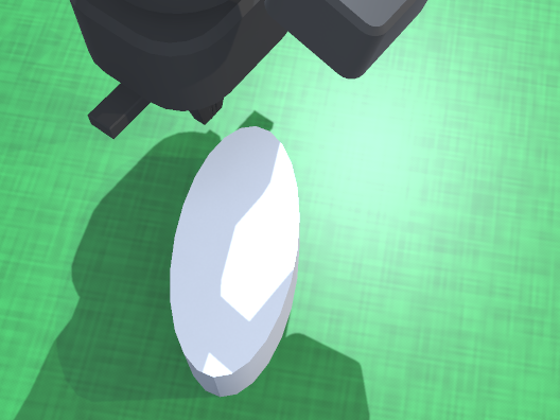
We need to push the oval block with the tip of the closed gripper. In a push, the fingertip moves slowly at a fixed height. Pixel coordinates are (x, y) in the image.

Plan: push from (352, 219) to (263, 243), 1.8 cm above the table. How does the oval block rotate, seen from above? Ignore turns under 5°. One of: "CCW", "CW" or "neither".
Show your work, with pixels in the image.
In the image, it goes mostly left.
The center of mass is at (238, 257). Projected to the push's height, it's at (237, 250).
The push's line passes through the center of mass.
Pushing left, through the center of mass, slides it with almost no turn.
Answer: neither
